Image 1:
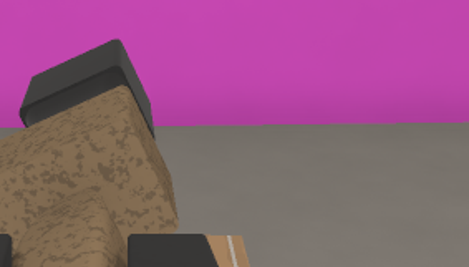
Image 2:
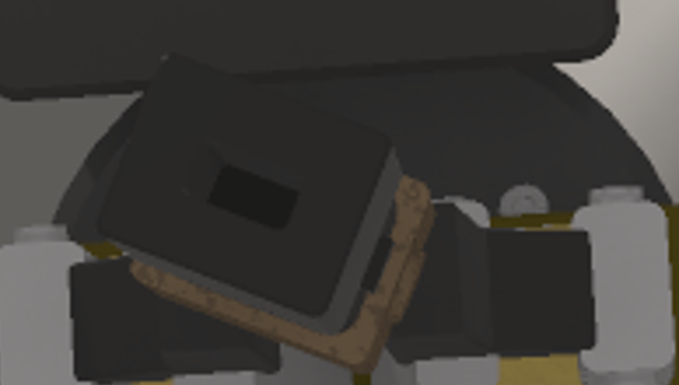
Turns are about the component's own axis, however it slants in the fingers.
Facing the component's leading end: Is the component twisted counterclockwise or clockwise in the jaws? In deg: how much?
25° clockwise
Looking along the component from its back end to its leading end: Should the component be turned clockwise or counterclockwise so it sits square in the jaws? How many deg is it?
25° clockwise
